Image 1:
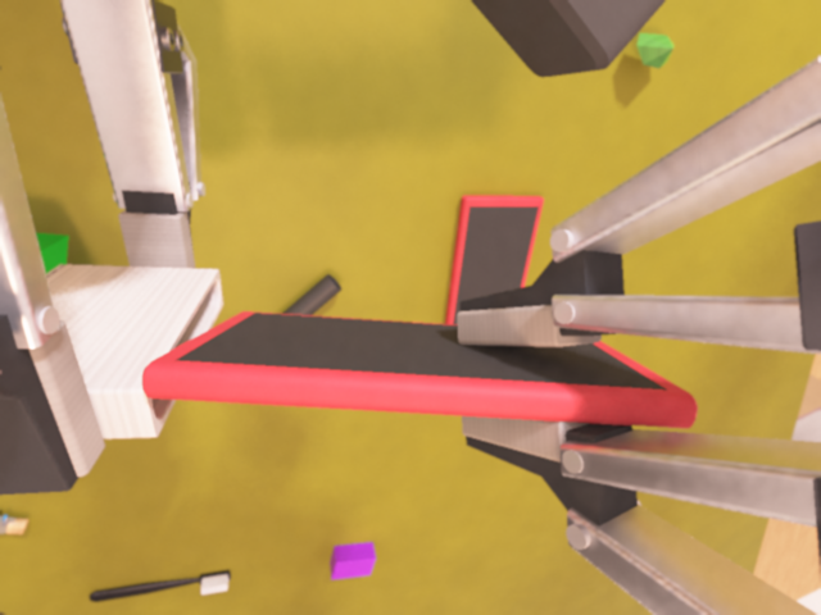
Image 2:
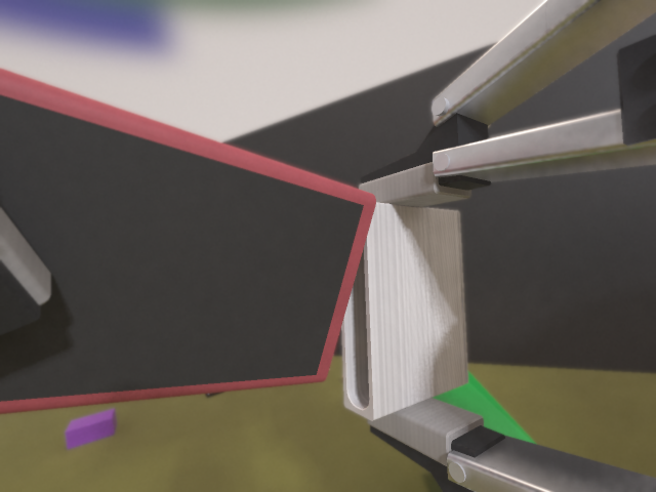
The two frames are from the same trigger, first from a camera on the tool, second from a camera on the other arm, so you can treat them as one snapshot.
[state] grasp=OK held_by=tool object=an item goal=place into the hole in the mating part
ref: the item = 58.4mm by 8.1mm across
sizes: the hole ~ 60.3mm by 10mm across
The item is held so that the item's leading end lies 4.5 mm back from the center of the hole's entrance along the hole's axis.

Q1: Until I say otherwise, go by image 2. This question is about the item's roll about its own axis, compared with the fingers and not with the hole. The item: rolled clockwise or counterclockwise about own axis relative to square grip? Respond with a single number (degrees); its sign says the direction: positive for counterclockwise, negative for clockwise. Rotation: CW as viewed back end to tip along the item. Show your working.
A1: Across its tip, its midline runs from [320, 375] to [370, 196]
Square in the fingers, that would run from [310, 362] to [385, 202]
So it's rolled about 13° counterclockwise
Answer: +13
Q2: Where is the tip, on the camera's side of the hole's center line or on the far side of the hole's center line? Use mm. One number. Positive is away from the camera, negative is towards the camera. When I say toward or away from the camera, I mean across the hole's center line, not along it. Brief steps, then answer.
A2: Image 2: tip at [344, 288], hole at [354, 307]
Image 1: tip at [204, 344], hole at [194, 336]
Let g be the gap along the axis, d the offset away from image 2's camera, and s the offset downward in image 2
s ≈ -5.9 mm
In image 2 it looks 2.1 mm out along the axis: 0.78 g + 0.63 d + 0.02 s = 2.1
In image 1 it looks 2.3 mm across the axis (down is positive): 0.77 d - 0.64 s = 2.3
Solving: g = 4.4 mm, d = -1.9 mm
Answer: -1.9
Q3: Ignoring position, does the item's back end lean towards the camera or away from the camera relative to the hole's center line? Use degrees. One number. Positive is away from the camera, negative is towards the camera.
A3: -3
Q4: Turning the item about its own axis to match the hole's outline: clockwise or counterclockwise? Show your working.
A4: Across its tip, its midline runs from [320, 375] to [370, 196]
Matched to the hole, that would run from [336, 387] to [352, 197]
So it's rolled about 17° clockwise
Answer: counterclockwise
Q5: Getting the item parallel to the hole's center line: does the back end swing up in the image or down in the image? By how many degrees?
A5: down, 8 deg
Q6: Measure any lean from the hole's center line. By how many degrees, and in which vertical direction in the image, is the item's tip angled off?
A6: 8° down
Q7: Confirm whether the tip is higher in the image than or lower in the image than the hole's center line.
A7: higher
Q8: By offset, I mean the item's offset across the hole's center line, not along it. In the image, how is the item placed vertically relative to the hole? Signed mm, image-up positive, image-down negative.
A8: +5.9 mm
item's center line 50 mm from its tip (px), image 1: [390, 356]
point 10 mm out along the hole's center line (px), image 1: [231, 336]
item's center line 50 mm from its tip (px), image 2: [164, 270]
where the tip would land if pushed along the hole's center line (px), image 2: [356, 287]
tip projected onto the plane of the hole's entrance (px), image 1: [186, 344]
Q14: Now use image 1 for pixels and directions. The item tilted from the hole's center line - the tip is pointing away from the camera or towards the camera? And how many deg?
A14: away, 8 deg
